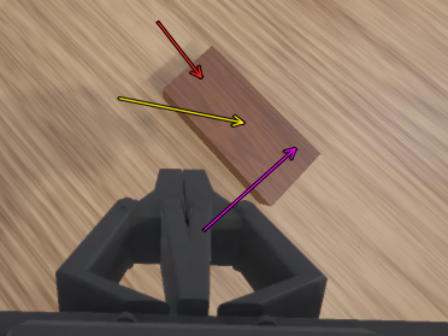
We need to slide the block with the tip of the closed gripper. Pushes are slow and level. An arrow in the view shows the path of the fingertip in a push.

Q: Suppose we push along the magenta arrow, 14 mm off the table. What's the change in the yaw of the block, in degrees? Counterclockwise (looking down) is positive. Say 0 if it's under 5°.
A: 43
